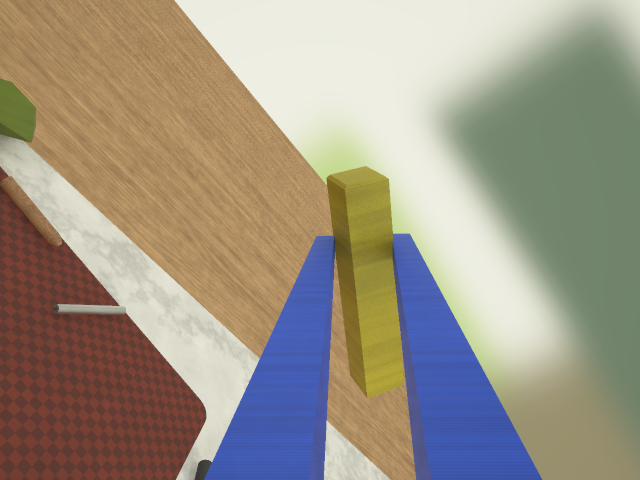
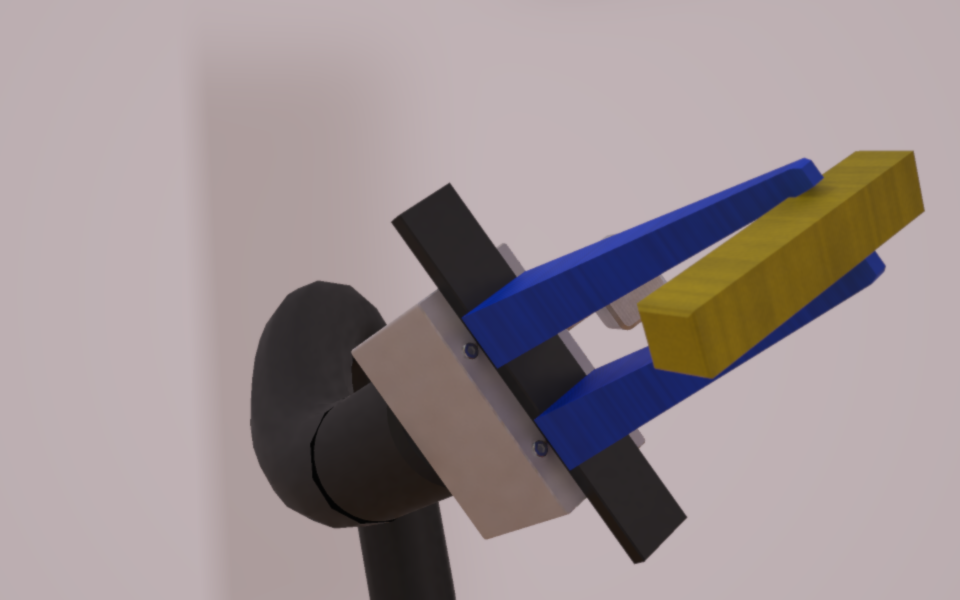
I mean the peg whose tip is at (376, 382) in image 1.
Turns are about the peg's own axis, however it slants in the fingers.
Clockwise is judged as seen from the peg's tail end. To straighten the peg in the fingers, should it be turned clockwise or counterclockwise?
Clockwise
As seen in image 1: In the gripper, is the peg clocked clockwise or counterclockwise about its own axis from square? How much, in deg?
Counterclockwise, 25.1°
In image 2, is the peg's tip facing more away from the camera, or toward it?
Toward
